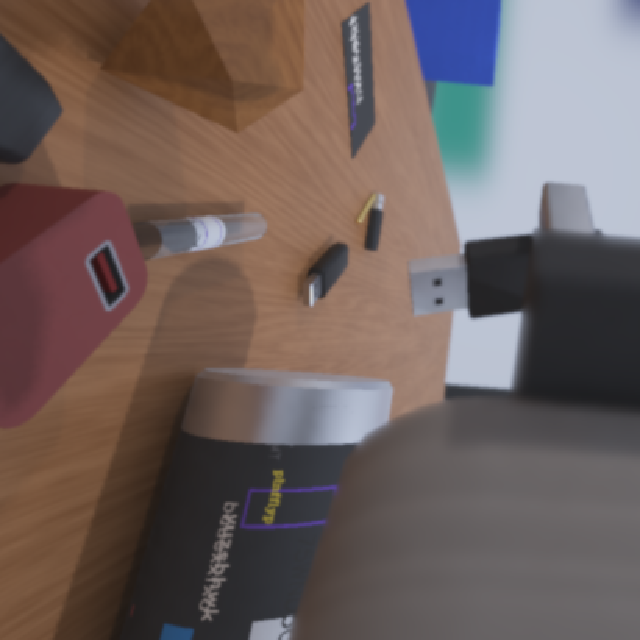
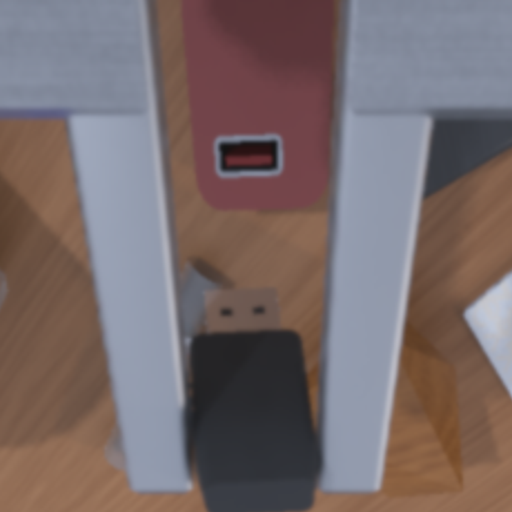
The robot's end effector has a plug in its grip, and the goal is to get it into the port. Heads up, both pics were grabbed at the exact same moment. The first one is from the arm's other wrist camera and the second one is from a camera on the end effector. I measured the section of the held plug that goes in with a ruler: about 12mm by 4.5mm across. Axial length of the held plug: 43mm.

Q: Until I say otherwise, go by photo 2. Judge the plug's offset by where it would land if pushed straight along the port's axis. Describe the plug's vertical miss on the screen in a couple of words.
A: Too far down

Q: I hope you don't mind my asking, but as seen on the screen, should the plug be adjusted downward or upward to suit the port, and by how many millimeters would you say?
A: Upward, 4.7 mm

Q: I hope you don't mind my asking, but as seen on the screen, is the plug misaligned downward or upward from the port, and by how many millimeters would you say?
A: Downward, 4.7 mm

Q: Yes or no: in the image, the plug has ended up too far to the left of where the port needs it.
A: Yes

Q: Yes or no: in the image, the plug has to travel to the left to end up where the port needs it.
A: No

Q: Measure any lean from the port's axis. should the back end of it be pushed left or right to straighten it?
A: left

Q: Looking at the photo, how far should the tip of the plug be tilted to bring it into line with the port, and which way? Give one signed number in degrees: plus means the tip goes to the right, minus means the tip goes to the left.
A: 5°

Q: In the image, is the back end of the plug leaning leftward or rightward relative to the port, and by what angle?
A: Rightward, 5°

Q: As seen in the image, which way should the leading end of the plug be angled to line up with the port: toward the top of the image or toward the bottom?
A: bottom

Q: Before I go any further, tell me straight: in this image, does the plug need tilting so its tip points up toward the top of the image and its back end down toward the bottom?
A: No
